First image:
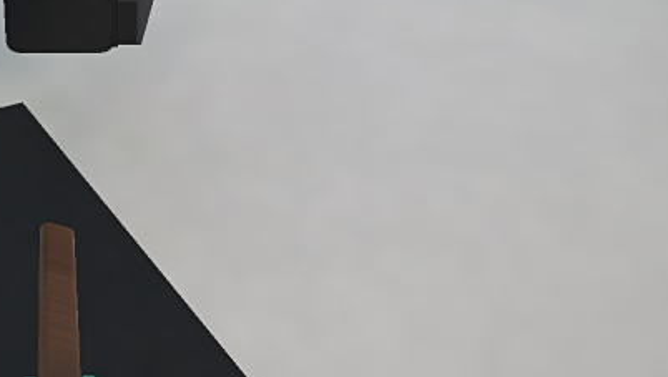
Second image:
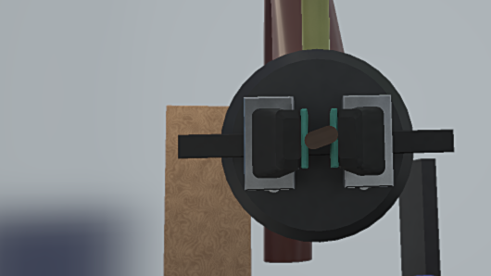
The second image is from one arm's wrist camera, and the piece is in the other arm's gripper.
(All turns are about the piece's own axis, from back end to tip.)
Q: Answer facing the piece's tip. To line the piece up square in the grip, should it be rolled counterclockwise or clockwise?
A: Clockwise

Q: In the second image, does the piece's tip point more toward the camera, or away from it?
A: Toward

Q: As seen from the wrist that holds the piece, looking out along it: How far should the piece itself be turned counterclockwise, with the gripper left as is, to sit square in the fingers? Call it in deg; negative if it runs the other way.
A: 19

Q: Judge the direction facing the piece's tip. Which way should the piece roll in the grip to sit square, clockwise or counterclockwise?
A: Clockwise
